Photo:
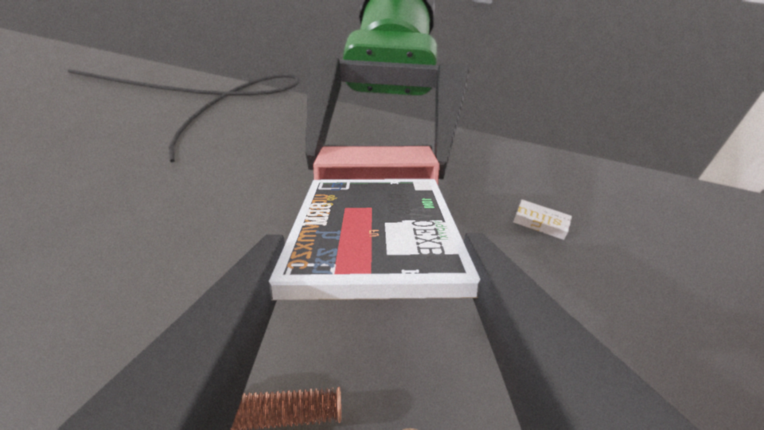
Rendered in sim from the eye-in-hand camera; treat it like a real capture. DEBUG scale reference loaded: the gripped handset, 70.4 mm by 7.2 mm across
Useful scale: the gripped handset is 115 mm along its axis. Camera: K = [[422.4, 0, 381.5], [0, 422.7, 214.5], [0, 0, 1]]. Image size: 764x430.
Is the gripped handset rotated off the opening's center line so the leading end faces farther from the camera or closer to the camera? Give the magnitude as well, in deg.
0 degrees
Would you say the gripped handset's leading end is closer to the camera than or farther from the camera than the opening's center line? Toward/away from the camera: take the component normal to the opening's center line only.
closer
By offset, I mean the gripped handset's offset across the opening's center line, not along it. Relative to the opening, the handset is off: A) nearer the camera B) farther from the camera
A
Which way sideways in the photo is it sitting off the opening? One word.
left
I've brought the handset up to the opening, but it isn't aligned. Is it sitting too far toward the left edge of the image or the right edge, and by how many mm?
The left edge, 1.5 mm
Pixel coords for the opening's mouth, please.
(376, 176)
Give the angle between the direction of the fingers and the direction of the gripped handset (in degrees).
0 degrees
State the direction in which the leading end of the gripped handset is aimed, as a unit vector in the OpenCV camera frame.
[-0.02, -0.37, 0.93]
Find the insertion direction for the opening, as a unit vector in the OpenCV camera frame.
[-0.02, -0.37, 0.93]
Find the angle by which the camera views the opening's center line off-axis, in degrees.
17 degrees
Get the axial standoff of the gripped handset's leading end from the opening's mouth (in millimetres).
29.7 mm
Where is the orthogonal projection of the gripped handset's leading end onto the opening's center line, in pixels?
(376, 191)
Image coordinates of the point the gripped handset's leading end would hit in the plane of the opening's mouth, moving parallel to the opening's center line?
(374, 171)
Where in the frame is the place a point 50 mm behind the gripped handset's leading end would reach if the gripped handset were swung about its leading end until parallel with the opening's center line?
(374, 217)
